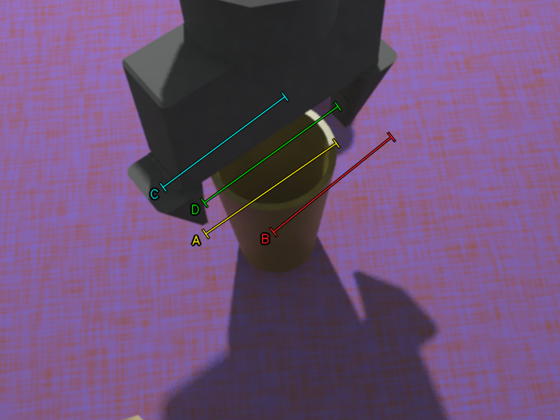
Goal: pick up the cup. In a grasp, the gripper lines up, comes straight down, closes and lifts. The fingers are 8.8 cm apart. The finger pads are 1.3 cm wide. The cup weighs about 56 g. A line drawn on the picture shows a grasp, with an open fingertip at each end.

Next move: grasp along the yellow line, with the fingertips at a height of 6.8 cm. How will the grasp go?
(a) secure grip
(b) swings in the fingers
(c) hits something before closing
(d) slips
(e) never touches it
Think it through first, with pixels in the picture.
Open fingertips: (205, 233) and (336, 143)
Way in: clear.
The fingers overlap it by 2.8 cm from their tips.
Width at the pads: 6.3 cm
Once gripped, the pads press on it about 5° from head-on.
Weight: about 56 g
Center of mass: (274, 201), 0.3 cm horizontally from the middle of where it's gripped
The pads can hold that.
Answer: a
